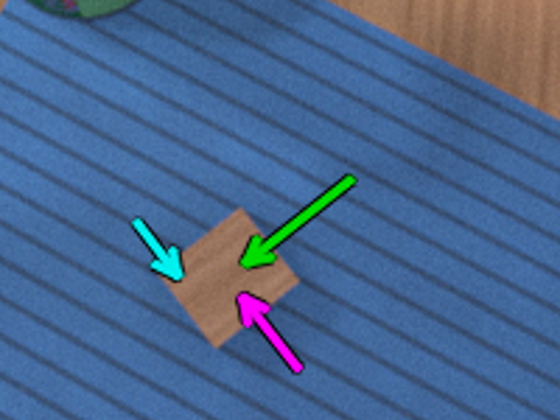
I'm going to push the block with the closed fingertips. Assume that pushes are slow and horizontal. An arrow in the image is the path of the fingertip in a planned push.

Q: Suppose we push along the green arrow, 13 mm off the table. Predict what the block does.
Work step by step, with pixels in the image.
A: The push goes from (350, 179) to (246, 262).
In the image, it goes mostly left.
The center of mass is at (228, 278).
The push's line passes through the center of mass.
Pushing left, through the center of mass, slides it with almost no turn.
Answer: It slides along with almost no turn.
